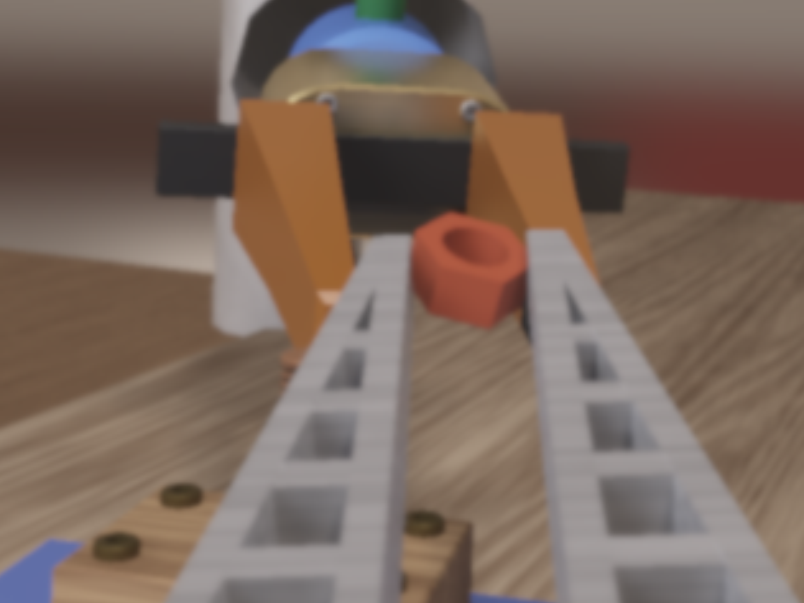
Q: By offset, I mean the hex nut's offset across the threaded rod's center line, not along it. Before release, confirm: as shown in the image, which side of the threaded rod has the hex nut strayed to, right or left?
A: Right
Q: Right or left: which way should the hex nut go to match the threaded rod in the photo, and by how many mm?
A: Left, 18.3 mm
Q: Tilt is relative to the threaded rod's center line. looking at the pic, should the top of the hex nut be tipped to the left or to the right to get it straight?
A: left
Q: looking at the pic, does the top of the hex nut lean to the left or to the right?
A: right
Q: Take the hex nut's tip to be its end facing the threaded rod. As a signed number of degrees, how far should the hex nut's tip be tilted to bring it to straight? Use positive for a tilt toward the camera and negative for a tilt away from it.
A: +22°
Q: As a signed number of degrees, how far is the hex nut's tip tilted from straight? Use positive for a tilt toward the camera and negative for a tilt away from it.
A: -22°
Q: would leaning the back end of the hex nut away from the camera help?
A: yes
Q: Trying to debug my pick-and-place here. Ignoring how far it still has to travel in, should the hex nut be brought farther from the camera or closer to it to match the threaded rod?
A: Farther
